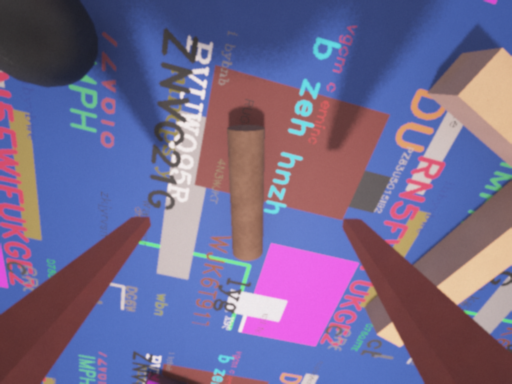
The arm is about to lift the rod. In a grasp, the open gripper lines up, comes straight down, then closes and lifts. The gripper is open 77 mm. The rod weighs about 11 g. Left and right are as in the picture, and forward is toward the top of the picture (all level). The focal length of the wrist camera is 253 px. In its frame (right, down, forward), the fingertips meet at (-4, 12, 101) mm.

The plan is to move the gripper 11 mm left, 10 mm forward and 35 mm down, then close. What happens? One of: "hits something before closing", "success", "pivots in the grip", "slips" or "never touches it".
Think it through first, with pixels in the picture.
Open fingertips: (152, 168) and (302, 169)
Their height above the table: 8 mm
Way in: clear.
The fingers overlap it by 10 mm from their tips.
Width at the pads: 18 mm
Once gripped, the pads press on it about 10° from head-on.
Weight: about 11 g
Center of mass: (246, 196), 15 mm horizontally from the middle of where it's gripped
The pads can hold that.
Answer: success

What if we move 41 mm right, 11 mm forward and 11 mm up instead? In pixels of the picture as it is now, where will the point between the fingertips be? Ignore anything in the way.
(364, 210)

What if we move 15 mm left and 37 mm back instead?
(214, 290)

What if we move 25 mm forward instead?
(245, 162)

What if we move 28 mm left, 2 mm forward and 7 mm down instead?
(180, 209)

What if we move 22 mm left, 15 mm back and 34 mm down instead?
(208, 212)

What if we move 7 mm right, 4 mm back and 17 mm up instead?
(265, 257)
